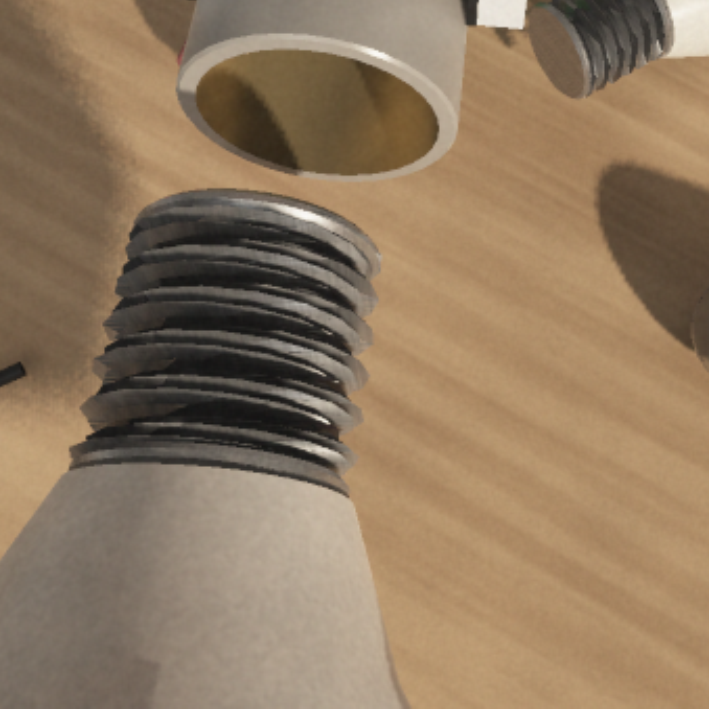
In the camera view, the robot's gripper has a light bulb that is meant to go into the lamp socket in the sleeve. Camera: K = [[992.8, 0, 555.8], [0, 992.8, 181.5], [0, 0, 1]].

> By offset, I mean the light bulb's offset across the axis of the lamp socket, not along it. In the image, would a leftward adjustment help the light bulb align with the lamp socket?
No
